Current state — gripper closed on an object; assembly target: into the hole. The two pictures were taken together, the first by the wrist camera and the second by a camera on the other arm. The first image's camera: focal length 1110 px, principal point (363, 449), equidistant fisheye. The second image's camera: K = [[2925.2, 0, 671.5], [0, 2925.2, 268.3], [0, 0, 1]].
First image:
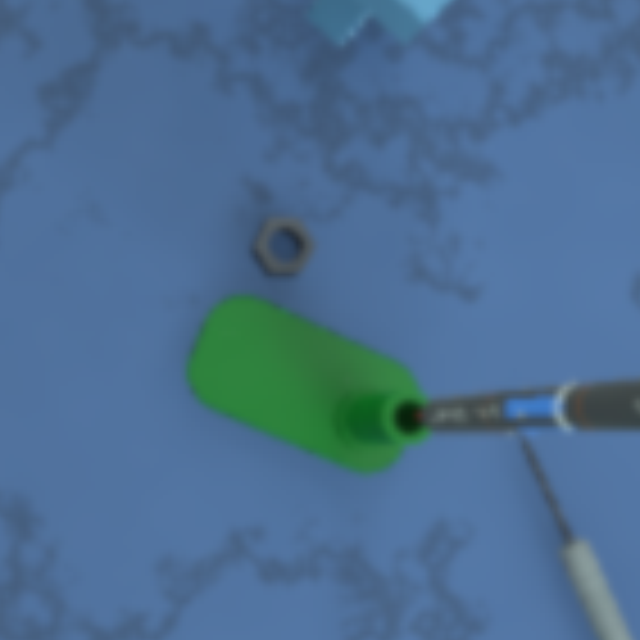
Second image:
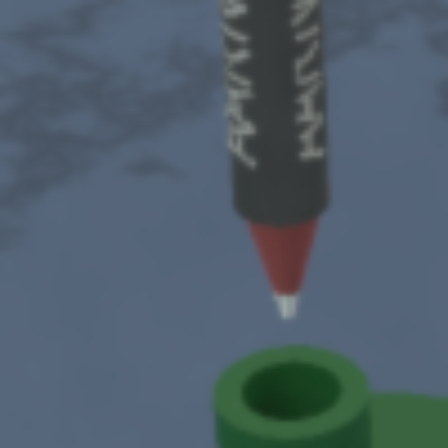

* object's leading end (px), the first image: (420, 416)
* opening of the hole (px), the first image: (409, 417)
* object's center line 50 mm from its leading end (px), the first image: (501, 412)
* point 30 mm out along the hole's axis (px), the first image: (451, 414)
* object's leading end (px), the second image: (288, 316)
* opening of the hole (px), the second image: (291, 390)
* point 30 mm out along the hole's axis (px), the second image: (278, 119)
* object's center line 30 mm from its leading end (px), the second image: (273, 35)
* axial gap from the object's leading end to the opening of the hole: 0.009 m
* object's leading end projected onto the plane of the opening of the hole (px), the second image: (292, 390)
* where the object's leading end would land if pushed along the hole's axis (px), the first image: (409, 417)

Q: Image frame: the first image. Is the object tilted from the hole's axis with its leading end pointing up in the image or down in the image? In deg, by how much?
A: 0°

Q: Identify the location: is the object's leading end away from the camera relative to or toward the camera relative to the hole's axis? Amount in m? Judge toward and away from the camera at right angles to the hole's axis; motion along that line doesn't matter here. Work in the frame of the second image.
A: 0.000 m

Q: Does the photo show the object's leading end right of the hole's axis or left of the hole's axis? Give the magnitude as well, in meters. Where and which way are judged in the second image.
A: 0.000 m
